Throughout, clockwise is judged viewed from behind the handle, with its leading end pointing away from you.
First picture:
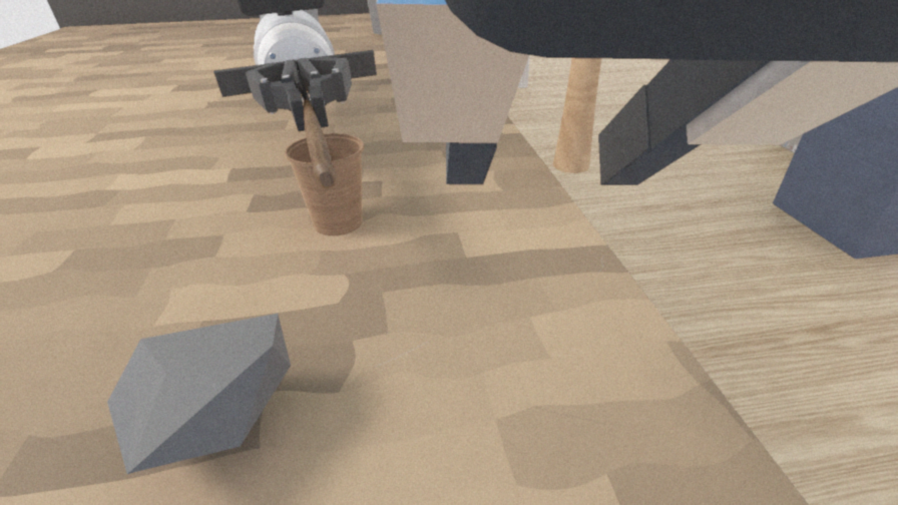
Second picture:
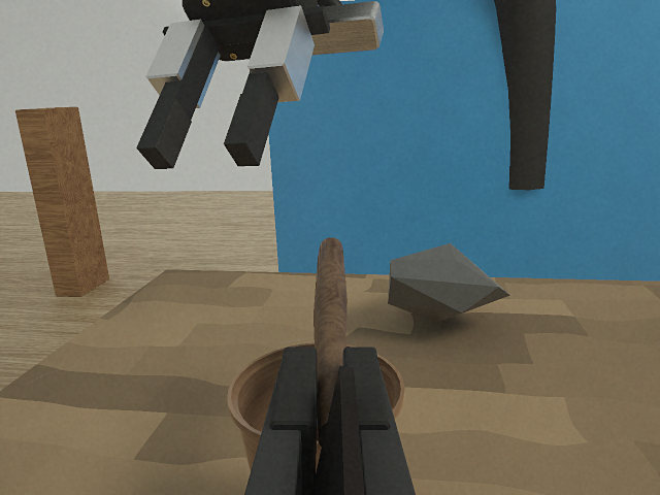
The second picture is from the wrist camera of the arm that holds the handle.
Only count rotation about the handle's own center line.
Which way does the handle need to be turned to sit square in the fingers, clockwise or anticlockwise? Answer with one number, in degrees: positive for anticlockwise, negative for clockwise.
11
